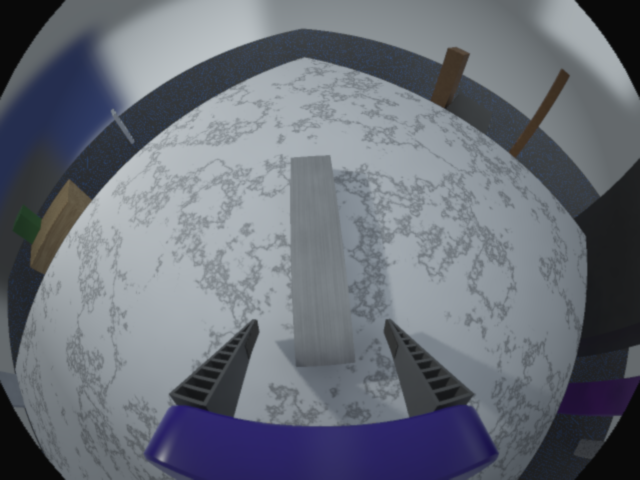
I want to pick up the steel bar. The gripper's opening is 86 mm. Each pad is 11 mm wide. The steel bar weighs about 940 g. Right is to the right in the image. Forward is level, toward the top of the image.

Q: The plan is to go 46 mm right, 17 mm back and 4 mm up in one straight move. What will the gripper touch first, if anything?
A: The steel bar
